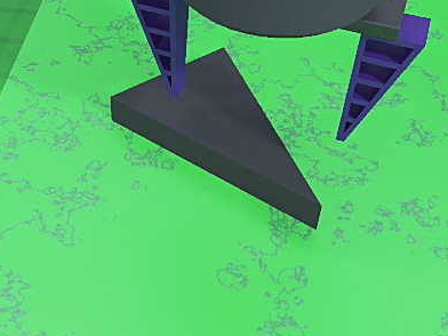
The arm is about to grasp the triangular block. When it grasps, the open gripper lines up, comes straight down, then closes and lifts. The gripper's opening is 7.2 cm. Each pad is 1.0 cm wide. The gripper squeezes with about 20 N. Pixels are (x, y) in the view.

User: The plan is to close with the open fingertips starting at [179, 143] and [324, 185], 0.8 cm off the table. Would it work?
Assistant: No.
